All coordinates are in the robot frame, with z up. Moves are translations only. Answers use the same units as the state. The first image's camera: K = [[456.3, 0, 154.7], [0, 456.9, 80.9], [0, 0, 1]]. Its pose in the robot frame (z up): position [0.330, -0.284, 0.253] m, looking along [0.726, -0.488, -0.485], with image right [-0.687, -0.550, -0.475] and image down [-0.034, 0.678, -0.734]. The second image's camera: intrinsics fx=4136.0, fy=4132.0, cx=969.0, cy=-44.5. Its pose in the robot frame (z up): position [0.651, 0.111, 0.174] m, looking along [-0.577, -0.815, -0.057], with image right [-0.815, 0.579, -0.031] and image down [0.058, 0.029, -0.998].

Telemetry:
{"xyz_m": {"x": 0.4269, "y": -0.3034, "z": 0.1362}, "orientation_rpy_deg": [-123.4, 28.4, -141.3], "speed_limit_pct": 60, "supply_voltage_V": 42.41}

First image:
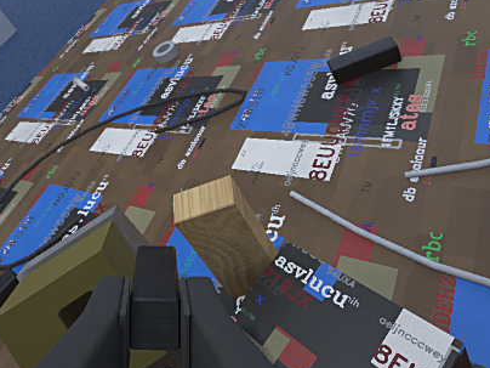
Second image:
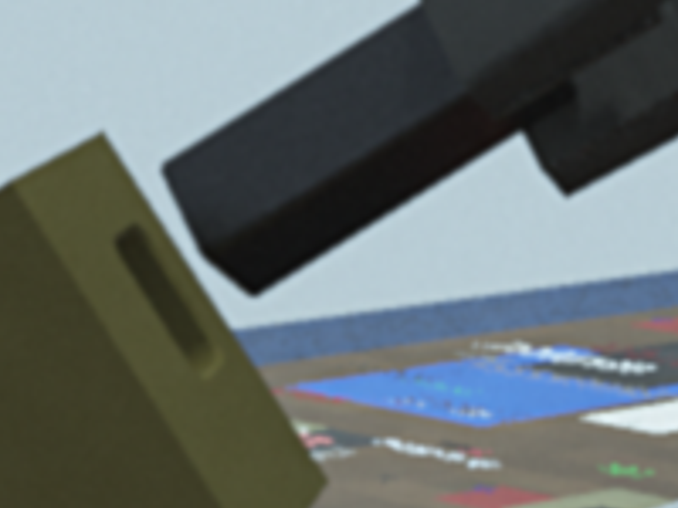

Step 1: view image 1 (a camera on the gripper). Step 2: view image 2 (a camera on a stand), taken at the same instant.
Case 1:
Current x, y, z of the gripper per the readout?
{"x": 0.4269, "y": -0.3034, "z": 0.1362}
